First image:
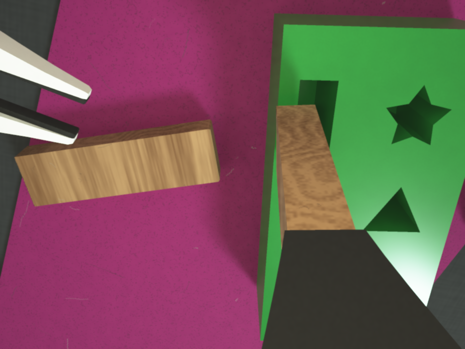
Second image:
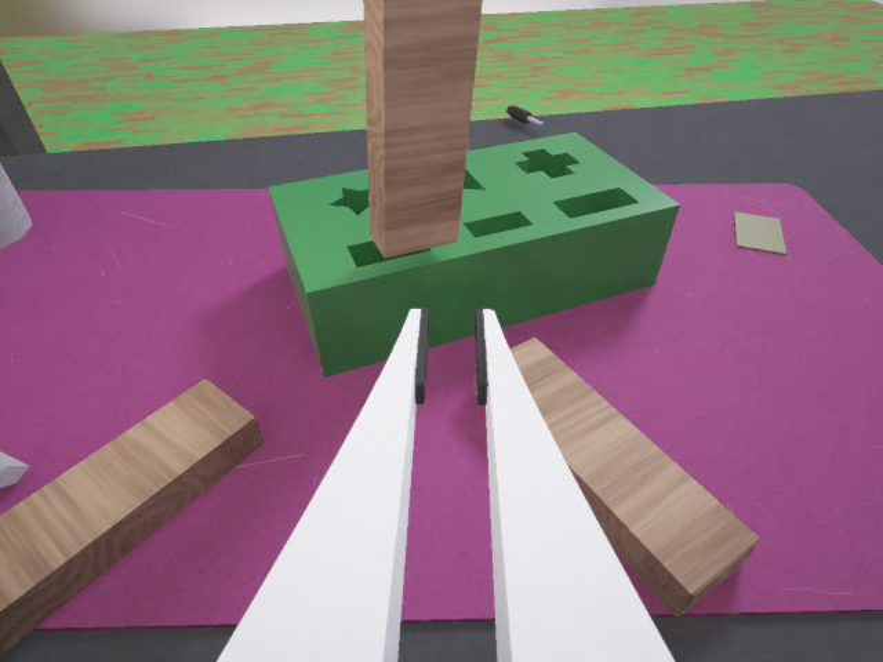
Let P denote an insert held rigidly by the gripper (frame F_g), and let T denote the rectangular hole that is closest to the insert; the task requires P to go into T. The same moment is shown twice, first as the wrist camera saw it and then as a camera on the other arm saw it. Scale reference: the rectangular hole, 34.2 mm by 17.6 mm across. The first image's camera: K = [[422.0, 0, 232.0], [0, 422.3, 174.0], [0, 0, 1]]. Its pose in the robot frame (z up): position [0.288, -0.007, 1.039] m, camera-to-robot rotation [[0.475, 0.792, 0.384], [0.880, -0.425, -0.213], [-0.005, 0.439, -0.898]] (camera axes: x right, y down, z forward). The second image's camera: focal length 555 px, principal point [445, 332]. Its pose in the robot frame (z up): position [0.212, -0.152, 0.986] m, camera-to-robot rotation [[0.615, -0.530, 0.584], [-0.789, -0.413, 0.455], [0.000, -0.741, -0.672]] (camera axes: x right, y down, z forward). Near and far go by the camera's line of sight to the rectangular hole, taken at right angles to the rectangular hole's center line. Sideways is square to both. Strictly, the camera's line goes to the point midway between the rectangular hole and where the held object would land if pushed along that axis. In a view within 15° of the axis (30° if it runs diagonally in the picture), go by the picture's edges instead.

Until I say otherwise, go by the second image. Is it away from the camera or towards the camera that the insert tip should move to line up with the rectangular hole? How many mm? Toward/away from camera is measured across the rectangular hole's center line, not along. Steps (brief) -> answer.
The second image: leading end at [413, 240], rectangular hole at [388, 248]
The first image: leading end at [294, 139], rectangular hole at [315, 116]
Let g be the gap along the axis, d the offset away from the second image's camera, and s the offset to the right in the second image
s ≈ 11.2 mm
In the second image it looks 2.8 mm out along the axis: 0.83 g + 0.55 d - 0.01 s = 2.8
In the first image it looks -13.1 mm across the axis (right is positive): 0.65 d - 0.76 s = -13.1
Solving: g = 8.2 mm, d = -7.1 mm
So: 7.1 mm away
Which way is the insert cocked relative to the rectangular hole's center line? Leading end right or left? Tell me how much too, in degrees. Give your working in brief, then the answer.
Leading end at [413, 240]
50 mm back along its center line: [418, 126]
If it were straight, that would be at [408, 124]
The difference has a component of 9.3 px right
At about 2.72 px/mm, that's 9.3 / 2.72 = 3.4 mm
Its rear end leans asin(3.4 / 50) = 4° that way, so its leading end points left
So: 4 degrees left
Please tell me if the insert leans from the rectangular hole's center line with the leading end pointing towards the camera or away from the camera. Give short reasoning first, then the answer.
If it were straight, the insert would be seen about 57° from end-on
It's seen about 56° from end-on
Its rear end leans 57 - 56 = 1° towards the camera, so its leading end points away from the camera
So: away
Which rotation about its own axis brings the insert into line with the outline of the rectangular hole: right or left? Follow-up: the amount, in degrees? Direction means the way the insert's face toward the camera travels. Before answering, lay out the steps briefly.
Across its leading end, its midline runs from [378, 247] to [447, 232]
Matched to the rectangular hole, that would run from [377, 246] to [448, 234]
So it's rolled about 4° right
So: 4 degrees left
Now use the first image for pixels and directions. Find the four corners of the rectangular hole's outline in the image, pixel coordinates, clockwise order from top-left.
[300, 79], [338, 80], [329, 150], [293, 149]
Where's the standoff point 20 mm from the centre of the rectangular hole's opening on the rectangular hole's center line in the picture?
[323, 130]
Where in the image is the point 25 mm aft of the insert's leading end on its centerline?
[298, 164]
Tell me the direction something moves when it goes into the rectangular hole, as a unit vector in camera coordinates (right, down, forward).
[0.01, -0.44, 0.90]
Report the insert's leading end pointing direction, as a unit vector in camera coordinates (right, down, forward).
[0.06, -0.49, 0.87]
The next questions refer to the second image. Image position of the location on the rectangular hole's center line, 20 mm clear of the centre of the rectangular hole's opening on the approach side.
[385, 208]
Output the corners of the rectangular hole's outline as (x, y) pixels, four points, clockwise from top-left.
[346, 246], [417, 230], [431, 250], [356, 267]
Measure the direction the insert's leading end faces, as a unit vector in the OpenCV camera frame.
[-0.07, 0.72, 0.69]
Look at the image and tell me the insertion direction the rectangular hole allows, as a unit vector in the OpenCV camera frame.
[0.00, 0.74, 0.67]
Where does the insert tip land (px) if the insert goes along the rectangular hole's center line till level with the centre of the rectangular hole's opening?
[414, 256]
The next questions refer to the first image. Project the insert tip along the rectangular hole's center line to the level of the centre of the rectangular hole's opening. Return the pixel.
[292, 133]
